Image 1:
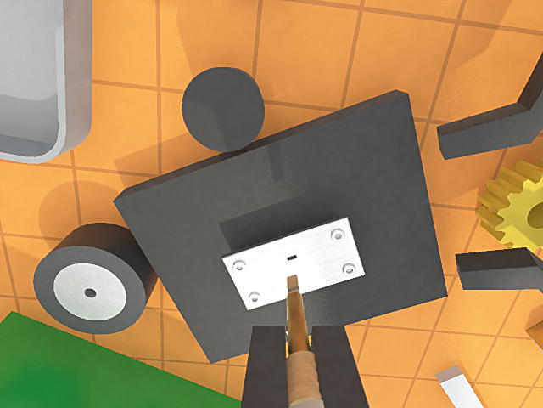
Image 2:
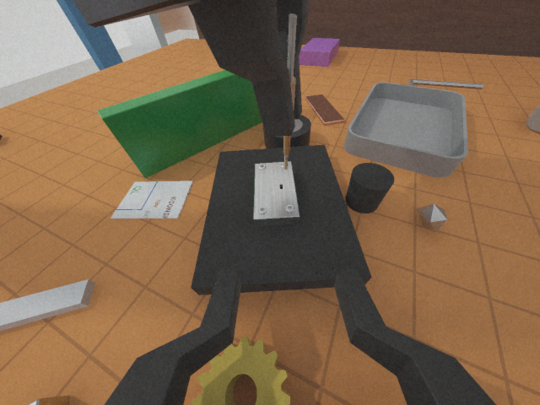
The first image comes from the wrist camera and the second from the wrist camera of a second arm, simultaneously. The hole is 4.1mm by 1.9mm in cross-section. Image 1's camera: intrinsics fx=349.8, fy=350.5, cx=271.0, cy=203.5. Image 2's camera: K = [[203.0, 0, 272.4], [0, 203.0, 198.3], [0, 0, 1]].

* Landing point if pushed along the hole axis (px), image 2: [285, 186]
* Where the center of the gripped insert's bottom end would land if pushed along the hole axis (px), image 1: [289, 251]
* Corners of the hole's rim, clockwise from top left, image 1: [286, 257], [296, 254], [297, 258], [287, 261]
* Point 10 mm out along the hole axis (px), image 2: [280, 175]
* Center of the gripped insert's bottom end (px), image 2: [285, 167]
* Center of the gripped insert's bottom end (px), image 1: [292, 277]
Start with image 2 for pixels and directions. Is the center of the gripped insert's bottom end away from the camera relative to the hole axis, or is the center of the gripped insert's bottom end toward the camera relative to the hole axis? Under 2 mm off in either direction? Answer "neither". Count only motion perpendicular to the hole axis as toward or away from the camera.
neither
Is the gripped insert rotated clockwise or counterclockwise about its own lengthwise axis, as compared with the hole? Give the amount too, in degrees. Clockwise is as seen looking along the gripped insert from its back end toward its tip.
Can't tell exactly from this view: probably between 16° clockwise and 12° counterclockwise. I'd look again from closer, or from another side.
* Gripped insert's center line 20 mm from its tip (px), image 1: [295, 315]
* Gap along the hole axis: 16 mm
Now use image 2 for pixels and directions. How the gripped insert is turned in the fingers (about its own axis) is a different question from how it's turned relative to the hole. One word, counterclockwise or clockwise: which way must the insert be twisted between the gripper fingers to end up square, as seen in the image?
clockwise
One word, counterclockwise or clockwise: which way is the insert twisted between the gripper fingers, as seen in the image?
counterclockwise
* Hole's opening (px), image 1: [291, 257]
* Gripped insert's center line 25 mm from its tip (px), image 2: [287, 130]
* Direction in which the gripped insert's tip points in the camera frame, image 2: [0.01, 0.65, 0.76]
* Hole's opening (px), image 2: [281, 186]
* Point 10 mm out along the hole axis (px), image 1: [293, 272]
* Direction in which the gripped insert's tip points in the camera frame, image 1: [0.00, -0.37, 0.93]
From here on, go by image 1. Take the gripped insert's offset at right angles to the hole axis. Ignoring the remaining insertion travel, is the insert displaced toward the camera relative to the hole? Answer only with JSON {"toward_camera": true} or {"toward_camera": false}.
{"toward_camera": true}
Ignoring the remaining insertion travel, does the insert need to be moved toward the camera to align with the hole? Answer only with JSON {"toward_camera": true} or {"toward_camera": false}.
{"toward_camera": false}
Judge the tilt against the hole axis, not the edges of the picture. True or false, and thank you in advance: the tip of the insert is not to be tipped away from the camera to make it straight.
True
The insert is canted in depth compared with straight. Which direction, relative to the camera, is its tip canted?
Away from the camera
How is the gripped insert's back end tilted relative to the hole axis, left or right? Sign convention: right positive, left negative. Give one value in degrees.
-1
